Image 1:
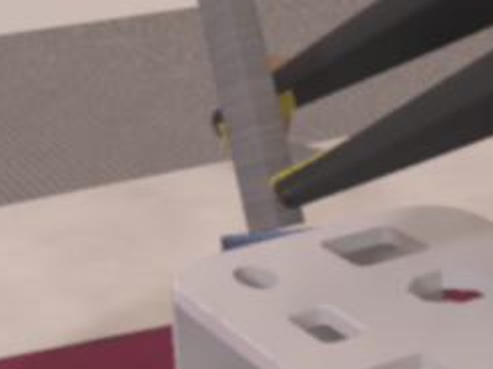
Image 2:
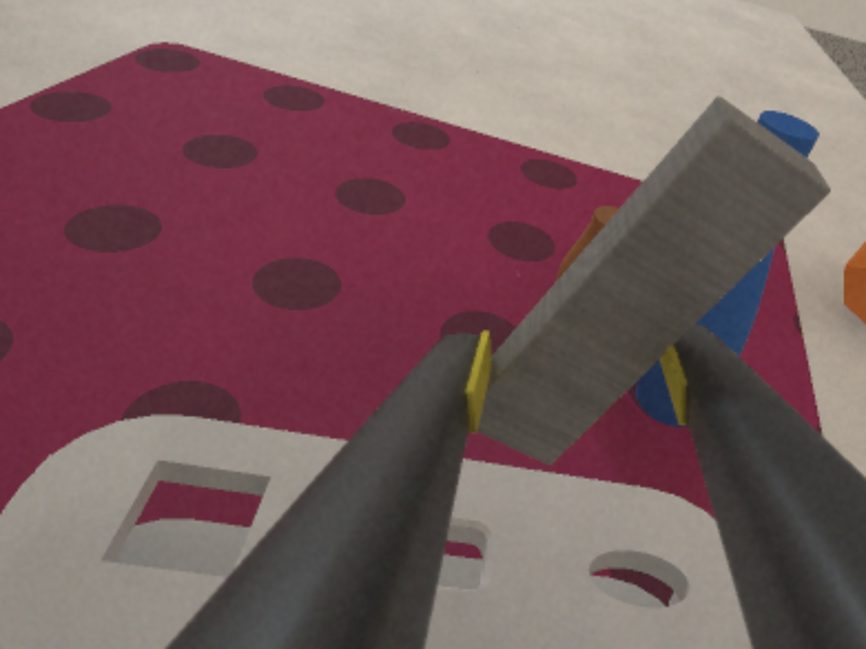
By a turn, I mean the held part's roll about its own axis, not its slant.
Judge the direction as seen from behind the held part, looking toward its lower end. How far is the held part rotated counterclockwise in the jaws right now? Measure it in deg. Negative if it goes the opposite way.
0
